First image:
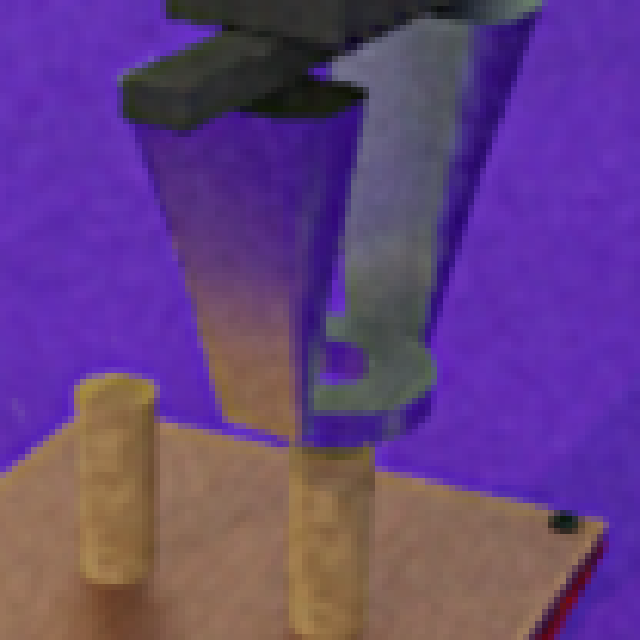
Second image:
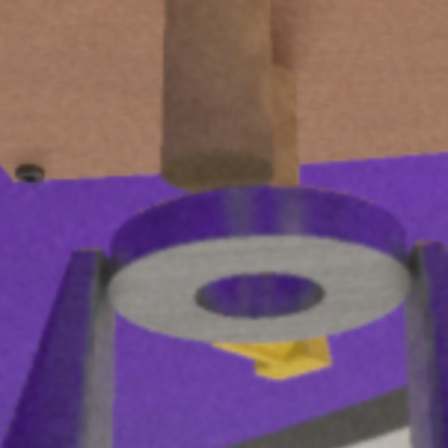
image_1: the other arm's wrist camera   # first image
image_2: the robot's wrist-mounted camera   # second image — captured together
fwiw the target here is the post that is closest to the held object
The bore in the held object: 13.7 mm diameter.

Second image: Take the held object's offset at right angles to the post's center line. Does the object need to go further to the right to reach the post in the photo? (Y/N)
N

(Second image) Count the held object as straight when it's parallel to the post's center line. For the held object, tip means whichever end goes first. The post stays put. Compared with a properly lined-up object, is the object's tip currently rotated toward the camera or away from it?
The tip is rotated 4° away from the camera.

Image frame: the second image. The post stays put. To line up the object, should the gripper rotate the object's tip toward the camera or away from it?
Rotate the tip 4° toward the camera.
